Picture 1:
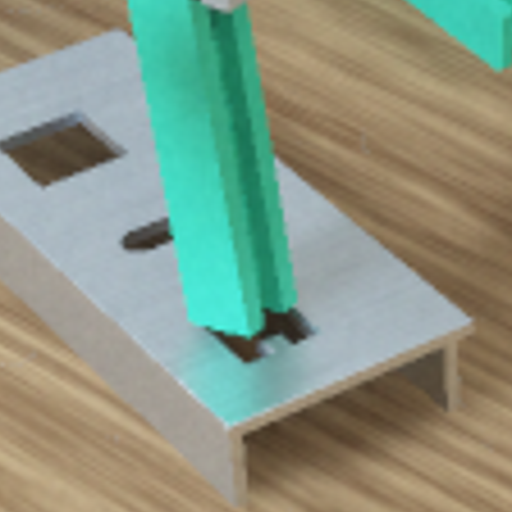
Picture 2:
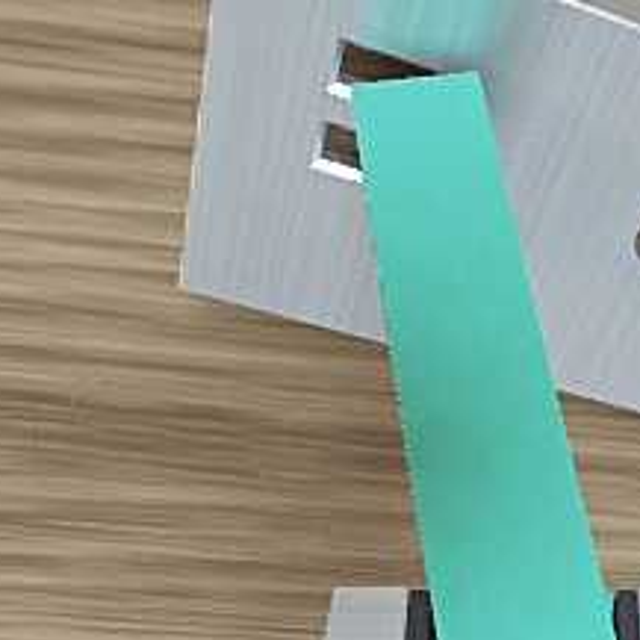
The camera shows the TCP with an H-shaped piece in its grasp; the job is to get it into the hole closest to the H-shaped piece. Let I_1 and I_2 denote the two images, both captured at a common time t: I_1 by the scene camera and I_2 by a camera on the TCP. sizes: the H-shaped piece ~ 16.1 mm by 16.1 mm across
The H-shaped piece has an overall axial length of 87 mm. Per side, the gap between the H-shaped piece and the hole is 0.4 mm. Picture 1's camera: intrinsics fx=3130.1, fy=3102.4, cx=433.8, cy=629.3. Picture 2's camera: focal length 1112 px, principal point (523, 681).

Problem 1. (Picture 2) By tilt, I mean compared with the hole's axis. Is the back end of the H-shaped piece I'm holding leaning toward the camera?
No.

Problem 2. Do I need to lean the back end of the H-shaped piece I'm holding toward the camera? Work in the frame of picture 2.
Yes.

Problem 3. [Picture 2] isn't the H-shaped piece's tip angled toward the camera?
yes

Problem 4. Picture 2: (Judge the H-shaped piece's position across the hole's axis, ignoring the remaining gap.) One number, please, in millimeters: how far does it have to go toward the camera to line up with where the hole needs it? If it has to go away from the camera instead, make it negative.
-1 mm

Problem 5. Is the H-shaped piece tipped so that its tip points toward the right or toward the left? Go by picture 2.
Its tip points toward the left.

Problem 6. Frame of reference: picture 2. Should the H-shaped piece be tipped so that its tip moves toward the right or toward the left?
Its tip should move toward the right.

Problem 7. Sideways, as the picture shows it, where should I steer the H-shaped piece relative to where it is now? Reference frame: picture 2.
Further left

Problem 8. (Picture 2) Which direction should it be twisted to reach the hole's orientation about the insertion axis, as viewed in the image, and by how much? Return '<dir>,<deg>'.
clockwise,20

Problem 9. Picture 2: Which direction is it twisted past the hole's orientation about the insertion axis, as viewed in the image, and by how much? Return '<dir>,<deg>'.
counterclockwise,20
